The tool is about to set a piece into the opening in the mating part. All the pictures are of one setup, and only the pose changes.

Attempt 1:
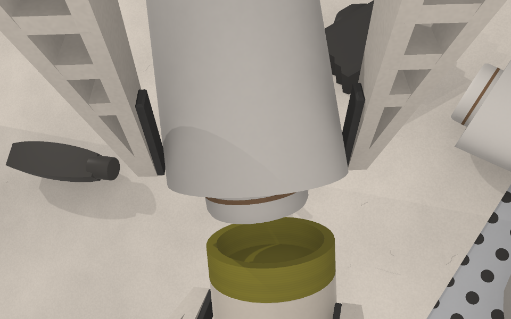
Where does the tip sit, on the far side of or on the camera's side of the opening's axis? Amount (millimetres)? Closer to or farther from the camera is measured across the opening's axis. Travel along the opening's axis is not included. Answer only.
2.0 mm to the camera's side

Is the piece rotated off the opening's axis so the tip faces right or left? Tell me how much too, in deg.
4° right

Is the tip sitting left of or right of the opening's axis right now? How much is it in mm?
2.3 mm left

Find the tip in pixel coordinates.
[258, 204]

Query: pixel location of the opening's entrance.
[270, 239]

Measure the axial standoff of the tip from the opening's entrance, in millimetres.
9.9

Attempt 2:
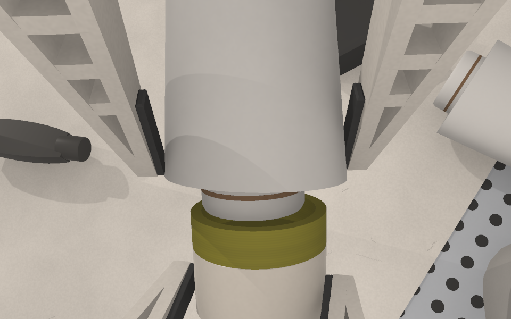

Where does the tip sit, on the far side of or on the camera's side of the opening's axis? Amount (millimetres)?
1.5 mm to the far side

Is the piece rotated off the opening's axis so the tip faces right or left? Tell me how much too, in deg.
0°

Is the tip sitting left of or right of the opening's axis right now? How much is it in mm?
1.1 mm left

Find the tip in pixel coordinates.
[253, 204]

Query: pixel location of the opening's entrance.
[258, 207]

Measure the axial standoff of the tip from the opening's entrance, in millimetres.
0.2

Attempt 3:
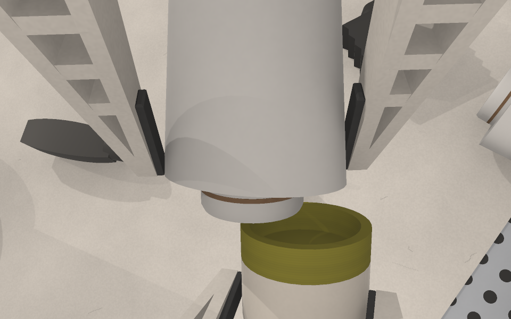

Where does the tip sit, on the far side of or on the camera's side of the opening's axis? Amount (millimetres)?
1.8 mm to the camera's side

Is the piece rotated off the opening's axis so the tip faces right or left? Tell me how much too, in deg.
1° left

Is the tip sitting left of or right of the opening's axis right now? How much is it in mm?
12.7 mm left

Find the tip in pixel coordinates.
[252, 204]

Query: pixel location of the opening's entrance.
[305, 222]

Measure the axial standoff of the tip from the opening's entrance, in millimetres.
5.2

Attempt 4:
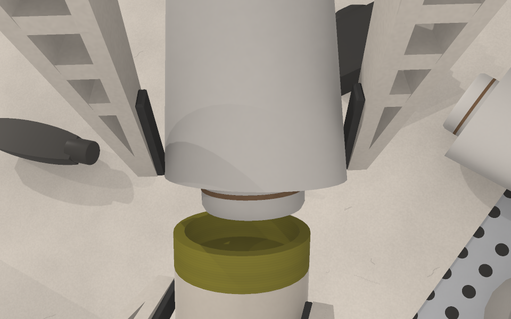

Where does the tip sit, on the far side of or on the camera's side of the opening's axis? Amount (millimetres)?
2.9 mm to the far side

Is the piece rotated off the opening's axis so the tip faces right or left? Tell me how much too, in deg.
2° right

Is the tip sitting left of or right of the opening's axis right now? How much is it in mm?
2.6 mm right

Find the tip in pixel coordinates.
[253, 204]

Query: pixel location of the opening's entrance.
[242, 228]

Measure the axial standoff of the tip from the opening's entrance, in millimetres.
4.9

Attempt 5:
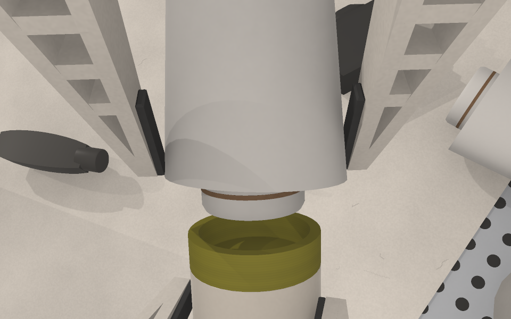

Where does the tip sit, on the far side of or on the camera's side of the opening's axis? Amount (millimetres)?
0.0 mm

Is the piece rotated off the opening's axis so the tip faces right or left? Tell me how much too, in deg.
0°

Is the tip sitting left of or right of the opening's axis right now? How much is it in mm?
0.0 mm

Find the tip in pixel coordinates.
[253, 204]

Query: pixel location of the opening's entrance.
[254, 228]

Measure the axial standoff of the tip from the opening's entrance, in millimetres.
5.9

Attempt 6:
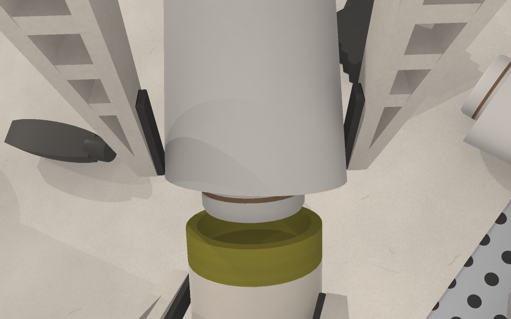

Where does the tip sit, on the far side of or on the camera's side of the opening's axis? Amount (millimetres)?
2.8 mm to the far side

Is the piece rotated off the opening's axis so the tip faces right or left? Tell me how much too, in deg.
0°

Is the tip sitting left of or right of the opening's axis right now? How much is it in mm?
0.1 mm right

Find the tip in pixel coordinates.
[253, 204]

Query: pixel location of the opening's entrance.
[253, 221]

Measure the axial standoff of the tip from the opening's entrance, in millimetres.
3.2

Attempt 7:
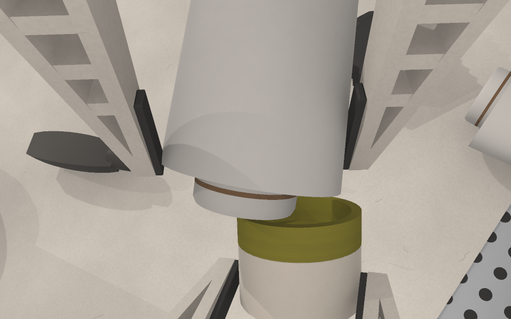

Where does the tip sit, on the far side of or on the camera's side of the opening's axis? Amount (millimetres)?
8.6 mm to the camera's side

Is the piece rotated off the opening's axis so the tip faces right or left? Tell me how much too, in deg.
10° left

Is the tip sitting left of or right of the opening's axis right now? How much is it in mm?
13.4 mm left

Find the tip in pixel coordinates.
[243, 204]

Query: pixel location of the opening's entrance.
[298, 208]

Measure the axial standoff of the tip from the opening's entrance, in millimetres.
3.6

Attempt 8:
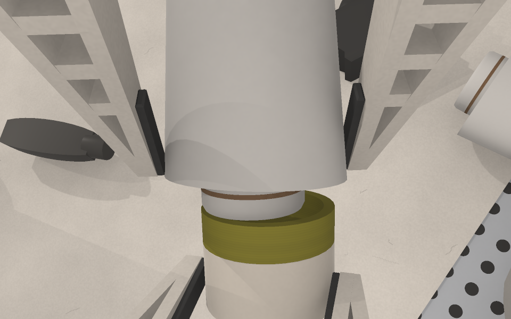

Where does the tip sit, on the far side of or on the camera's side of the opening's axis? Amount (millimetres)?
0.7 mm to the camera's side

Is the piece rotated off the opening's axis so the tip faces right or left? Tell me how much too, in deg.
0°

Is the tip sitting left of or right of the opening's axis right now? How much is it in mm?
3.4 mm left

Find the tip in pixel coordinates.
[253, 204]

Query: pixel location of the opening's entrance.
[267, 204]

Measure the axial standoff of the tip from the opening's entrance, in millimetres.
0.2
